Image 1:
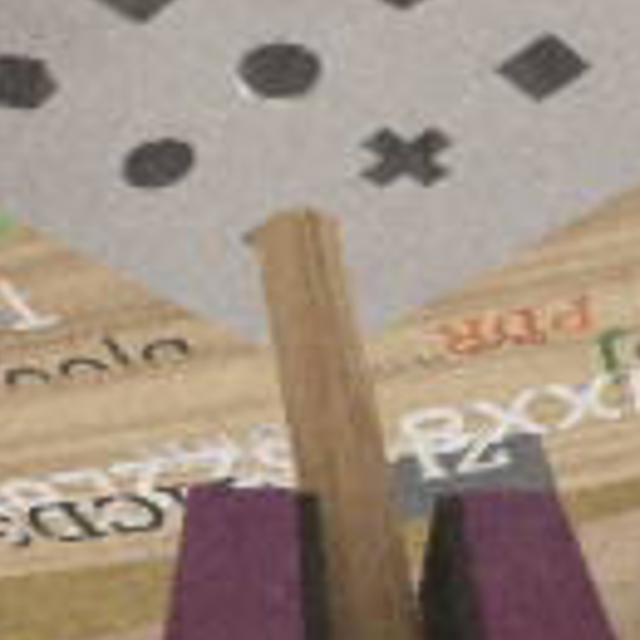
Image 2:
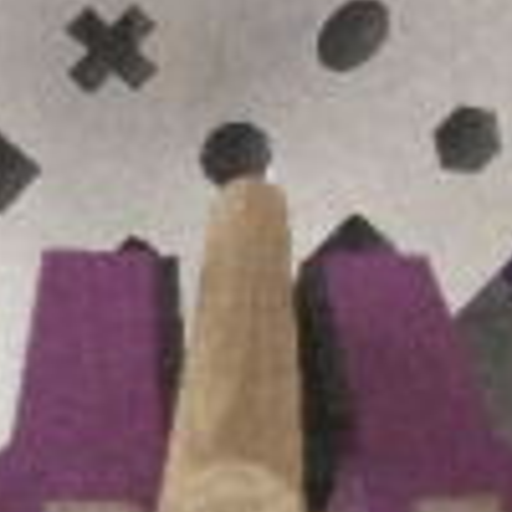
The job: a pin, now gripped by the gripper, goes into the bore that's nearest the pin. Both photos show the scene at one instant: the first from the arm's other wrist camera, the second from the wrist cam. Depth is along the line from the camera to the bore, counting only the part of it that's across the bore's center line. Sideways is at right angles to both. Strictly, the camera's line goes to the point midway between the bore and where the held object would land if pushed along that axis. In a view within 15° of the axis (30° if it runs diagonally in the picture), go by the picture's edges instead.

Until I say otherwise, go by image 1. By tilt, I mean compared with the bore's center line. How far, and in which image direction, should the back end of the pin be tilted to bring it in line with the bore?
8° to the left

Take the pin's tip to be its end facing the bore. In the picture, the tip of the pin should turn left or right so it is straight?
right

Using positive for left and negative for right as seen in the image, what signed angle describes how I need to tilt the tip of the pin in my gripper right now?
-8°

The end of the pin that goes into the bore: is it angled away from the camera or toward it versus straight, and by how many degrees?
Toward the camera, 7°

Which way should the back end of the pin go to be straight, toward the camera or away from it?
Toward the camera, by 7°.

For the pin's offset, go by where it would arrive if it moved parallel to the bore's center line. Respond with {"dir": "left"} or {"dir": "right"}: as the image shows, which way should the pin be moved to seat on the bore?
{"dir": "left"}

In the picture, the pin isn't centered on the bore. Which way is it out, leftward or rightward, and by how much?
Rightward, 1.3 mm

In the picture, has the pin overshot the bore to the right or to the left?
It has overshot to the right.
